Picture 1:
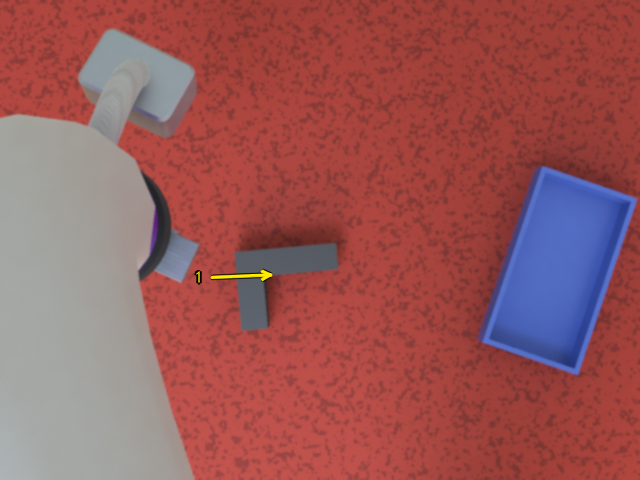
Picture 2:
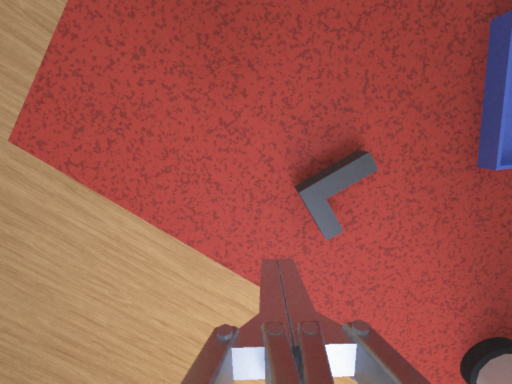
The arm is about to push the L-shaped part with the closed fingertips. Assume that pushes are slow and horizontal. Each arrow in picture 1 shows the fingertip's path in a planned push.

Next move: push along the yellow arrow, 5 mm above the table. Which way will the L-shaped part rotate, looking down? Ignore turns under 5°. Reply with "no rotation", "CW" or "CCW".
no rotation
